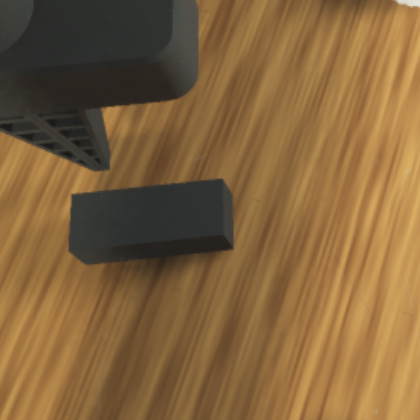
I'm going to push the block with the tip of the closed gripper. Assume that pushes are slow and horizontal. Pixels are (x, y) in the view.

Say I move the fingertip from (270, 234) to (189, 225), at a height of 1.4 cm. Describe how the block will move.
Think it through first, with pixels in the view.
In the view, it goes mostly left.
The center of mass is at (153, 222).
The push's line passes through the center of mass.
Pushing left, through the center of mass, slides it with almost no turn.
Answer: It slides along with almost no turn.
